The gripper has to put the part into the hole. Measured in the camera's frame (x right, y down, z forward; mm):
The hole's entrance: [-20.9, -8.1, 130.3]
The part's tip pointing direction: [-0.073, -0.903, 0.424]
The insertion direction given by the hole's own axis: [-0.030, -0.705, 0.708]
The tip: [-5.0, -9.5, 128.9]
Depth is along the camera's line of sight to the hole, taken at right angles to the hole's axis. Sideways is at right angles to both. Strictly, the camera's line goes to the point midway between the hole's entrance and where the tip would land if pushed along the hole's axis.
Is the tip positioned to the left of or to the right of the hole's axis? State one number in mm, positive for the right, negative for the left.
15.5
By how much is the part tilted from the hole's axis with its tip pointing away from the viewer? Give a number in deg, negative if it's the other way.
-20
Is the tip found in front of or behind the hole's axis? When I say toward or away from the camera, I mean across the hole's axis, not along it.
In front
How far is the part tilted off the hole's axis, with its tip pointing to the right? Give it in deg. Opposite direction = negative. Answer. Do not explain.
-5
